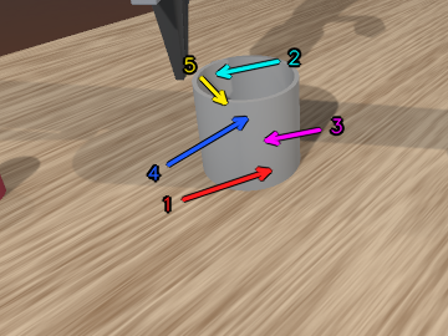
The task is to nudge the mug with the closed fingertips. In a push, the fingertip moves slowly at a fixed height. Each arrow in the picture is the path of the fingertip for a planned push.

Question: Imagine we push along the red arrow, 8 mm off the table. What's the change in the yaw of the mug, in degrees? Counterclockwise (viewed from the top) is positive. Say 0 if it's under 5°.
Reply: 45
